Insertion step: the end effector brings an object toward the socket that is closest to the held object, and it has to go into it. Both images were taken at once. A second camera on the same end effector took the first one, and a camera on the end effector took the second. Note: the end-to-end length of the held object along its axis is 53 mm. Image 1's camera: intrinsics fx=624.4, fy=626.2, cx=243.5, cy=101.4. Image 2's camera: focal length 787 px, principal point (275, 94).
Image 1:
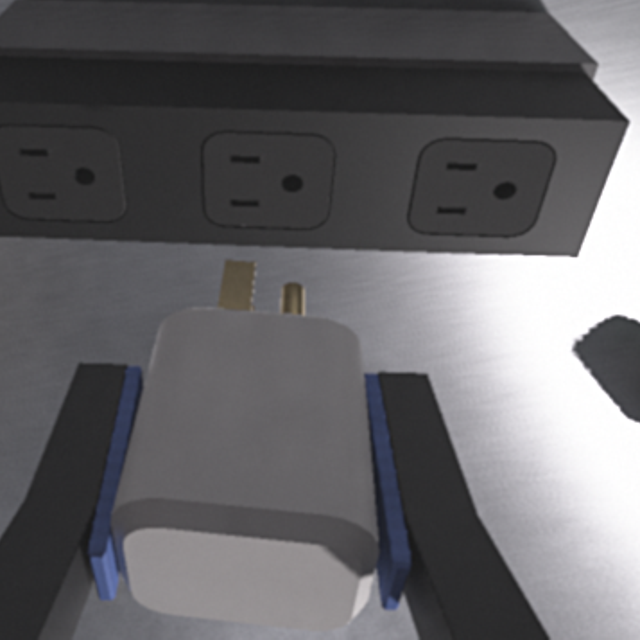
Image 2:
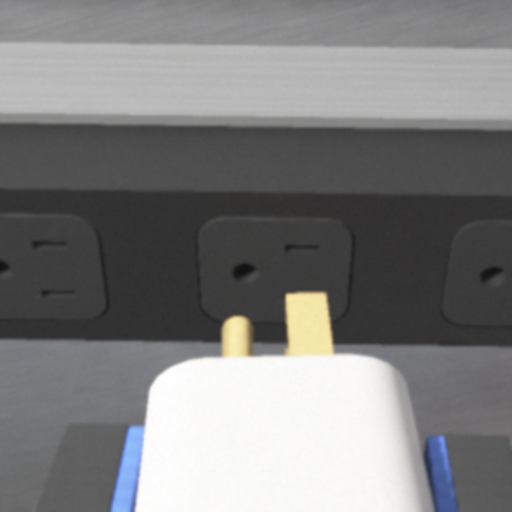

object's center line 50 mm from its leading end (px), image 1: (242, 557)
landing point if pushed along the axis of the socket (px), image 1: (266, 215)
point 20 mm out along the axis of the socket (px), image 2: (273, 354)
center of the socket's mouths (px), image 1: (266, 182)
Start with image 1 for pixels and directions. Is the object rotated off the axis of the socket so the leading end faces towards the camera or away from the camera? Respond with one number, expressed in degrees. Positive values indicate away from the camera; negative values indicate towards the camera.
0
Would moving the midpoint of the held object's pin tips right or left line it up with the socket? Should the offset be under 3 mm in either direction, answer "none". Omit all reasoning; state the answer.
none
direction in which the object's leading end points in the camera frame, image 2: [-0.04, -0.51, 0.86]
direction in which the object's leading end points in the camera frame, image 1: [0.09, -0.50, 0.86]
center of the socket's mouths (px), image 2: (275, 273)
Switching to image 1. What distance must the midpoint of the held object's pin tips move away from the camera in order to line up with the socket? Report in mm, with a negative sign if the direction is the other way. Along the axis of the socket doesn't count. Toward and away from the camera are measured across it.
-9.7
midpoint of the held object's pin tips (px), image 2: (273, 324)
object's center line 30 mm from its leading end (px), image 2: (281, 496)
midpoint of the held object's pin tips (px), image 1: (264, 286)
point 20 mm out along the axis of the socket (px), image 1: (265, 243)
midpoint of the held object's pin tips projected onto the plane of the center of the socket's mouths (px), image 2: (275, 235)
